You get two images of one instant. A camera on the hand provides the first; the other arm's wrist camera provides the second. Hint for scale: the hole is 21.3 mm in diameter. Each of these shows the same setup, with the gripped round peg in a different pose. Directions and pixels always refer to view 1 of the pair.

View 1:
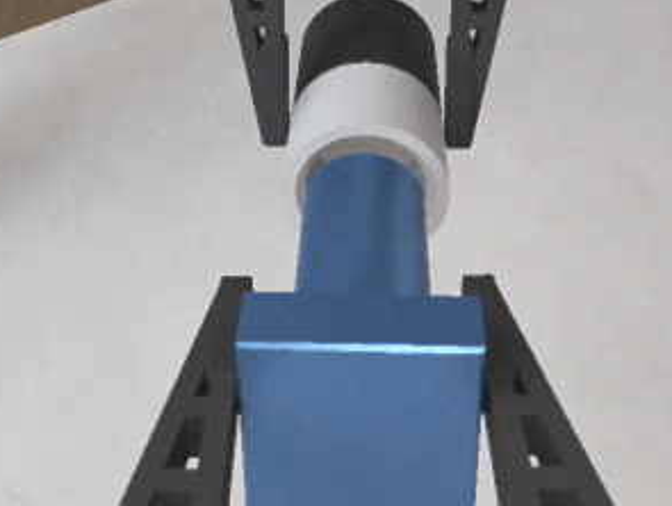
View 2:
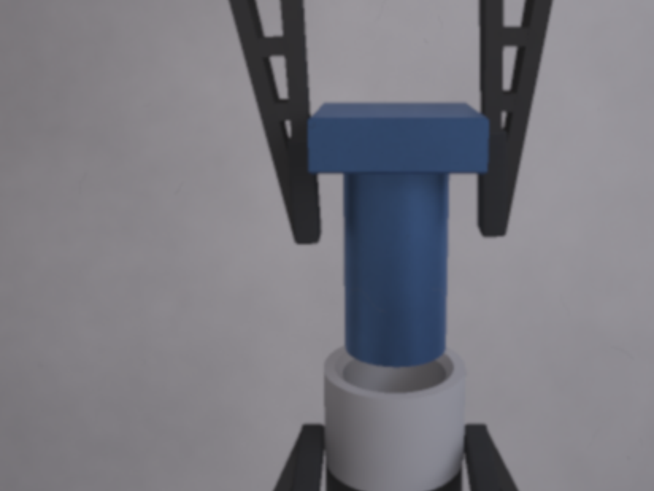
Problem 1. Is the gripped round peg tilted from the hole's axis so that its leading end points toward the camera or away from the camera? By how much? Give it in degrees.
0.0 deg
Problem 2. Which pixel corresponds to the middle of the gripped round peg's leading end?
(364, 203)

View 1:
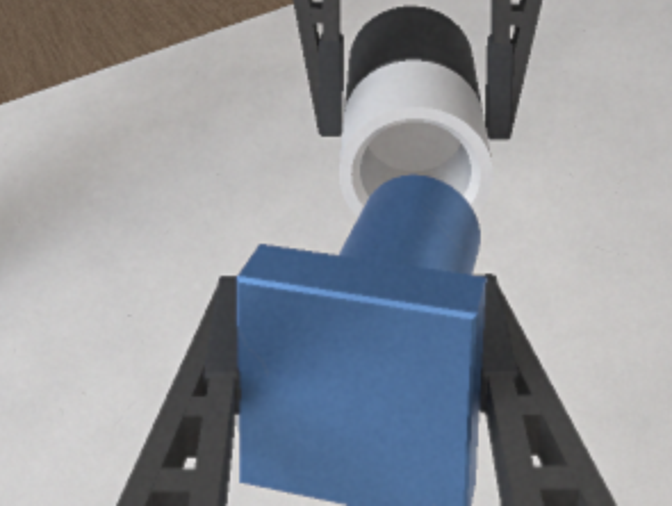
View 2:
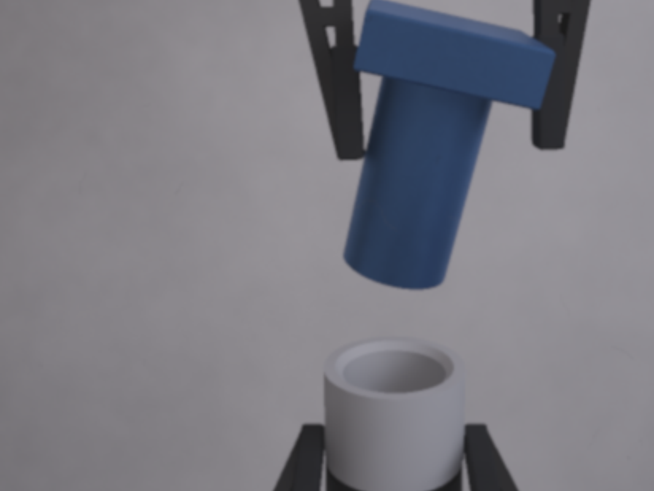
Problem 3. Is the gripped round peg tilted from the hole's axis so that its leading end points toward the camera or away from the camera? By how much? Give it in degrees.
Away, 7.6 deg
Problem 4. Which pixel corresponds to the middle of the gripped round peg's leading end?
(420, 231)
